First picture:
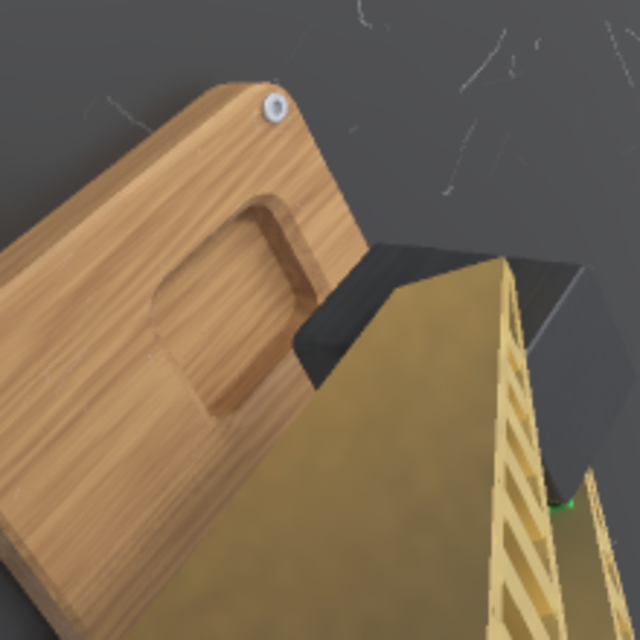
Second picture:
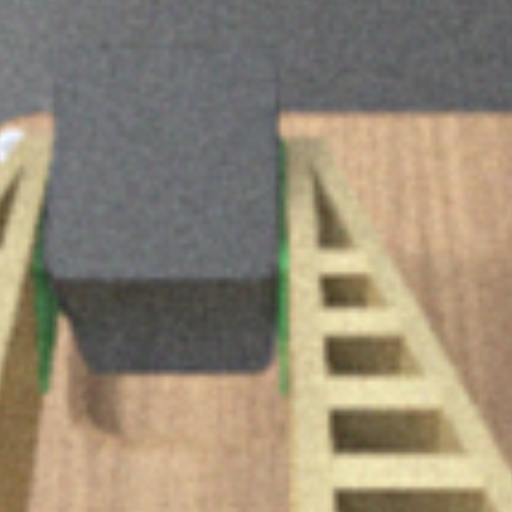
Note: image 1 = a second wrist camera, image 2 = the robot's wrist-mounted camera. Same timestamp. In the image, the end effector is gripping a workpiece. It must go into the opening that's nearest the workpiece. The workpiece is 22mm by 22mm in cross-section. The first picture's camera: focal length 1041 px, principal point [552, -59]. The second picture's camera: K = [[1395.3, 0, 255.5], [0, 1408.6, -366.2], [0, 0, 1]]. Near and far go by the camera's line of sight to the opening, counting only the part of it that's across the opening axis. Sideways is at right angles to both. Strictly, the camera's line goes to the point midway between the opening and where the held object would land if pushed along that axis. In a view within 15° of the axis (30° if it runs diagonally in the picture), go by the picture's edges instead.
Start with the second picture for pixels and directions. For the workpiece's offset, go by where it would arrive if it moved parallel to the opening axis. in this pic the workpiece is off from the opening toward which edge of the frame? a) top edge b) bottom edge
b
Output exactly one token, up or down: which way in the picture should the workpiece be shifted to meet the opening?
up
